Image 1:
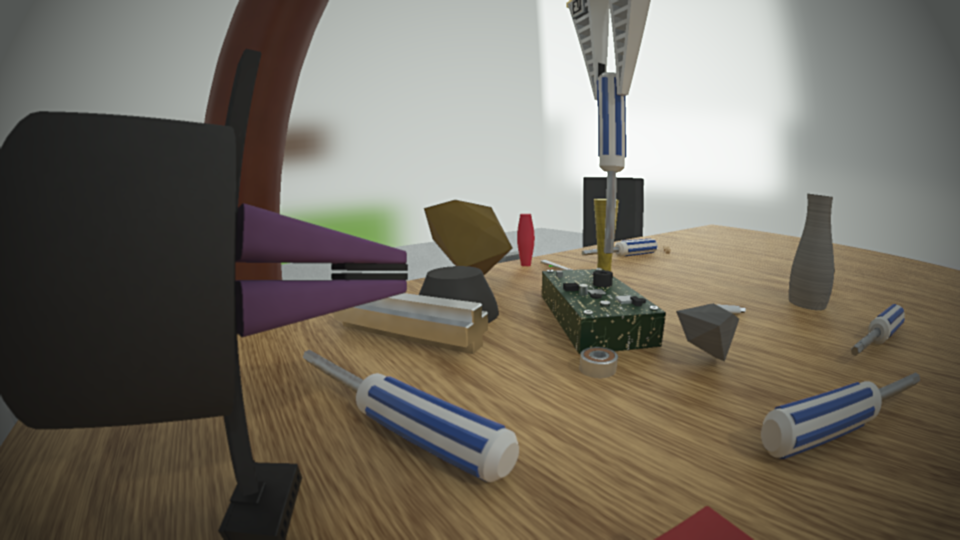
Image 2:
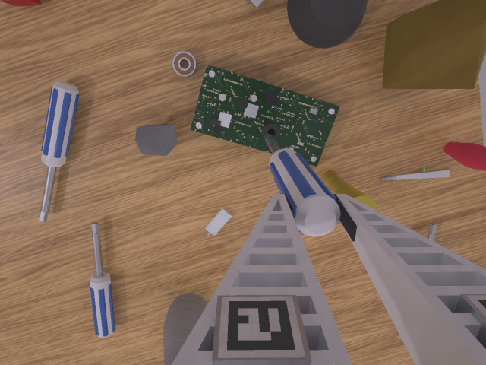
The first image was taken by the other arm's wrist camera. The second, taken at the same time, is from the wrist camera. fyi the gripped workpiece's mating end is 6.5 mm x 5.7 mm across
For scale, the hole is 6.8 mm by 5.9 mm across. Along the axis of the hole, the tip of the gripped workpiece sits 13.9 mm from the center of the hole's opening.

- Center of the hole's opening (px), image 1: [603, 272]
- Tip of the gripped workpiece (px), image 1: [608, 253]
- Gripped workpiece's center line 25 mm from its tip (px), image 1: [610, 216]
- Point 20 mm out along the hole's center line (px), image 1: [604, 243]
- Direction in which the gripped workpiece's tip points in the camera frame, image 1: [-0.03, 0.99, 0.16]
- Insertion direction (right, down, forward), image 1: [0.03, 0.97, 0.24]
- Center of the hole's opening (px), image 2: [271, 132]
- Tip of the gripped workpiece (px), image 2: [268, 137]
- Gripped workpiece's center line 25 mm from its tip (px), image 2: [274, 147]
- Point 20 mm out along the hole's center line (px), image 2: [274, 137]
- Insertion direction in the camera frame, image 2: [-0.03, -0.31, 0.95]
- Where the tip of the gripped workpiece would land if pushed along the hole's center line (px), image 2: [266, 134]
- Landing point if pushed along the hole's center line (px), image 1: [607, 273]

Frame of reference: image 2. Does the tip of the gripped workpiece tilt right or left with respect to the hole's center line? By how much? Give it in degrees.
Left, 3.4 degrees

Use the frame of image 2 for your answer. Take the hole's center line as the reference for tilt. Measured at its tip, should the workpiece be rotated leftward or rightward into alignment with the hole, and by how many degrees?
Rightward, 3.4°

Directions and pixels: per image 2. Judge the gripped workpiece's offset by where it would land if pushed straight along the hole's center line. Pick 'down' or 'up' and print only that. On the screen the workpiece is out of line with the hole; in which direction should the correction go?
up

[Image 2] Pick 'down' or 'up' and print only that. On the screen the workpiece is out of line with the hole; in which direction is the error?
down

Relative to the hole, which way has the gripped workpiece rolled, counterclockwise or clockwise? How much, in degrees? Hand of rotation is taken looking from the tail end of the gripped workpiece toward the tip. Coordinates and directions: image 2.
Unclear from this view: somewhere between 15.0 degrees clockwise and 13.0 degrees counterclockwise. I'd look again from closer, or from another side.

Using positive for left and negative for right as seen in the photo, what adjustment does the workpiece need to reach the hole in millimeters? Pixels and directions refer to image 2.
-4 mm

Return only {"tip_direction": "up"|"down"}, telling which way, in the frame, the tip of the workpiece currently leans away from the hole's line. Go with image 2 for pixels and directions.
{"tip_direction": "up"}

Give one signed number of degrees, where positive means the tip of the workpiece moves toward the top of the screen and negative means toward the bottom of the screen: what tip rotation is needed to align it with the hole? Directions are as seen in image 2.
-4.4

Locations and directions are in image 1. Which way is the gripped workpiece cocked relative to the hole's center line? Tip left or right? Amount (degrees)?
Left, 1.4 degrees

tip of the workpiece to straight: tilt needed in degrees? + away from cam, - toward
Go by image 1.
+5.4°

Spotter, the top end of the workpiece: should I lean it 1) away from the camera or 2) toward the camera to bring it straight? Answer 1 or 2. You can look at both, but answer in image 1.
2
